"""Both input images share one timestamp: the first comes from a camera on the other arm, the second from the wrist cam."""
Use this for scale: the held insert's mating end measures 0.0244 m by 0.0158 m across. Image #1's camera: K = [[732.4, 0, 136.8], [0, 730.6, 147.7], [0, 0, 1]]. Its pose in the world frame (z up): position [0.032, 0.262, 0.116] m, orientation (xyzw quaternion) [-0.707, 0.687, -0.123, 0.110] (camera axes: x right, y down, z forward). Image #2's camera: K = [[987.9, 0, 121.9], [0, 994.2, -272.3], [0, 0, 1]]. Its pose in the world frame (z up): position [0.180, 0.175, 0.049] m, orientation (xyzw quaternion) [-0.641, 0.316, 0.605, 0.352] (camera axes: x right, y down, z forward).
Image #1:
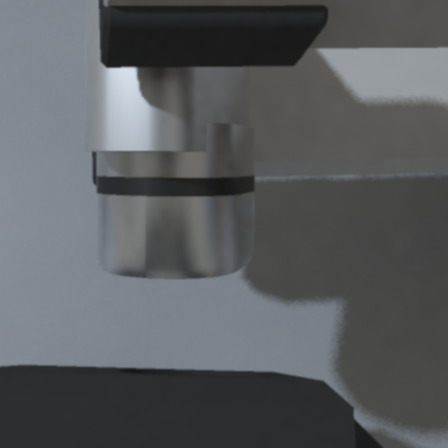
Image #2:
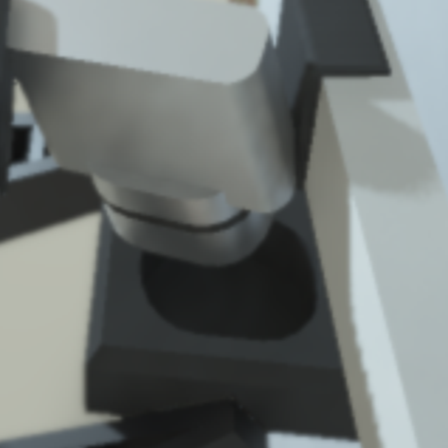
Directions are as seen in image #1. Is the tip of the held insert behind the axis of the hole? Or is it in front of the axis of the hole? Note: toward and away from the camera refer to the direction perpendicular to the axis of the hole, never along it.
In front
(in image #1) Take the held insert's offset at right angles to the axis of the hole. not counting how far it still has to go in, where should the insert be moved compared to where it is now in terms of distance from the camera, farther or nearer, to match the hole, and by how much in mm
farther, 6.5 mm
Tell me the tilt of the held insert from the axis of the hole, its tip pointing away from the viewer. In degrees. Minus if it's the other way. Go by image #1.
15
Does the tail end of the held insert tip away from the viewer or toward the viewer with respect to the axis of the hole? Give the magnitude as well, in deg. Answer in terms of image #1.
15° toward
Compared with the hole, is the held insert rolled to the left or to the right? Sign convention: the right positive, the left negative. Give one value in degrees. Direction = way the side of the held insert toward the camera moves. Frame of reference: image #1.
-16
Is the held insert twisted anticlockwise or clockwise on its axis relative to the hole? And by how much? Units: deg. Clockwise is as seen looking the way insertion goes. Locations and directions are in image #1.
16° clockwise
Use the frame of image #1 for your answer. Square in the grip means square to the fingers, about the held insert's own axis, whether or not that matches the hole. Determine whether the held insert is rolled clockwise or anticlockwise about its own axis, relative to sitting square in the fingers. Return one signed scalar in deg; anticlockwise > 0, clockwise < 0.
-23
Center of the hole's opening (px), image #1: (195, 372)
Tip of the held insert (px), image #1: (178, 263)
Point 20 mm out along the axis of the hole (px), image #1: (196, 208)
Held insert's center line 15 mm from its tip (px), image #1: (179, 134)
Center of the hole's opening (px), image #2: (229, 272)
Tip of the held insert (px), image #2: (190, 206)
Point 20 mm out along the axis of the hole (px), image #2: (240, 193)
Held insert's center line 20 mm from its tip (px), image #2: (159, 118)
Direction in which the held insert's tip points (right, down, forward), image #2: [0.24, 0.82, 0.51]
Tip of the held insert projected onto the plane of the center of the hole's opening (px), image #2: (186, 252)
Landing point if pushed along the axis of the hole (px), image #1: (177, 373)
